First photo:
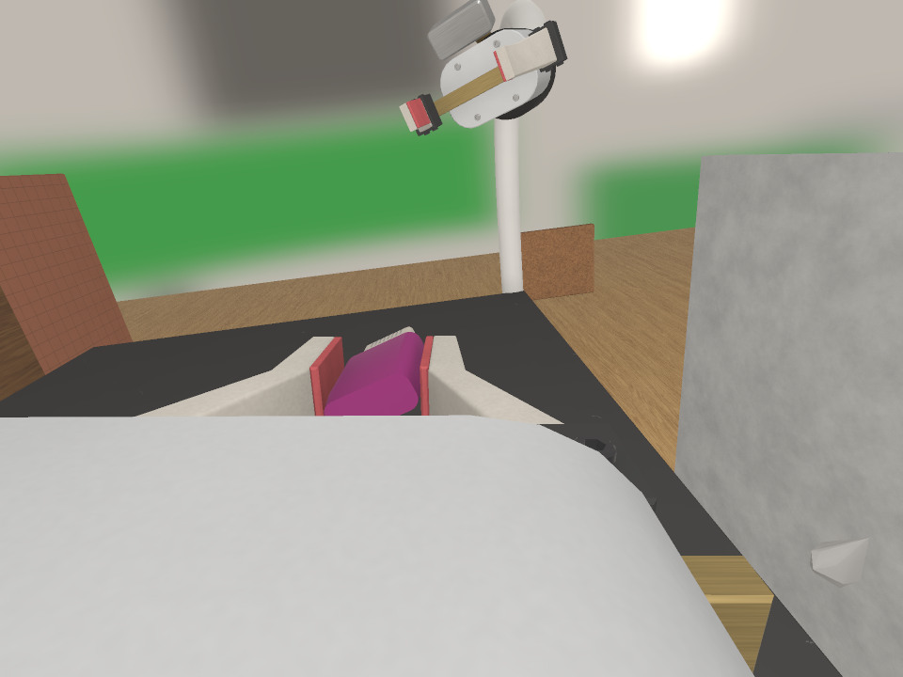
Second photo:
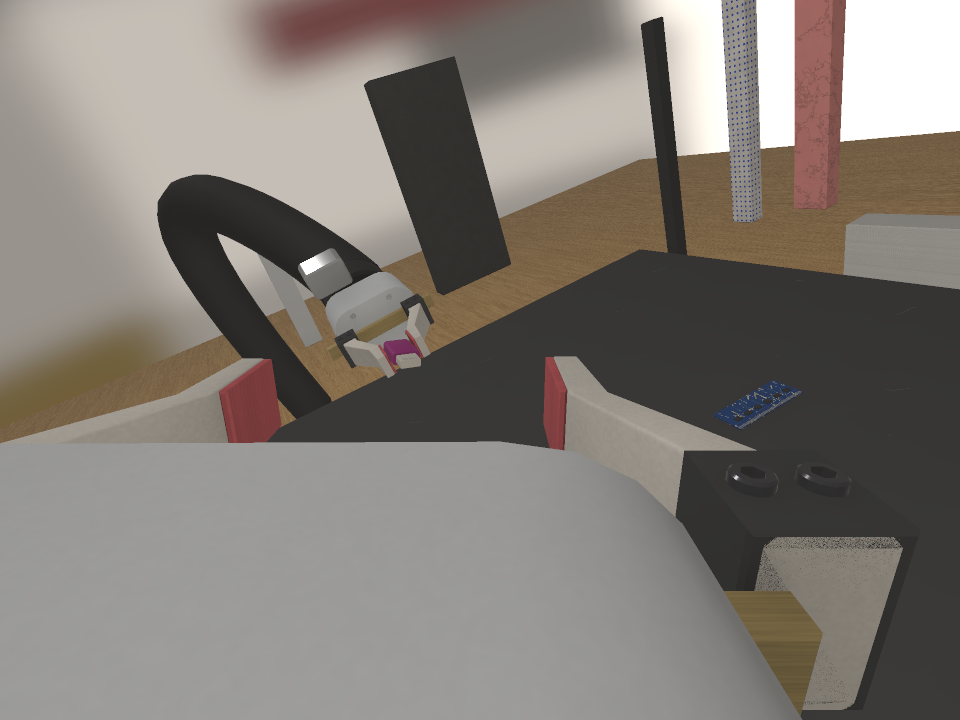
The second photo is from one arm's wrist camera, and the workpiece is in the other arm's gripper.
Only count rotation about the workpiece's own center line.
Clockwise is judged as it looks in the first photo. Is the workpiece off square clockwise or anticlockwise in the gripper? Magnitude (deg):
24.8° anticlockwise
